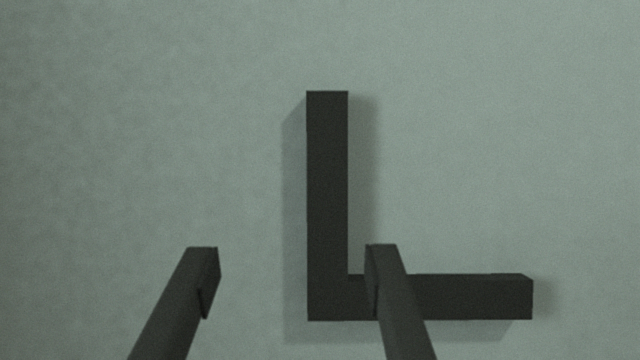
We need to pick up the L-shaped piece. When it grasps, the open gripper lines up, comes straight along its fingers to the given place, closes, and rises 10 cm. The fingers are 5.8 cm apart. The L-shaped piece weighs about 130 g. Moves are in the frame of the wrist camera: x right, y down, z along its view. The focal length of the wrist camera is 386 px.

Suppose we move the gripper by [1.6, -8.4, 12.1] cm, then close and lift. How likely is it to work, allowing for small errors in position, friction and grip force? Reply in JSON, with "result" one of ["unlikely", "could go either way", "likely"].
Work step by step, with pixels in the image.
Open fingertips: [285, 108] and [366, 107]
Their height above the table: 0.9 cm
Way in: clear.
The fingers overlap it by 1.1 cm from their tips.
Width at the pads: 2.8 cm
Once gripped, the pads press on it head-on.
Weight: about 130 g
Center of mass: [376, 247]
The pads can hold that.
Answer: {"result": "likely"}
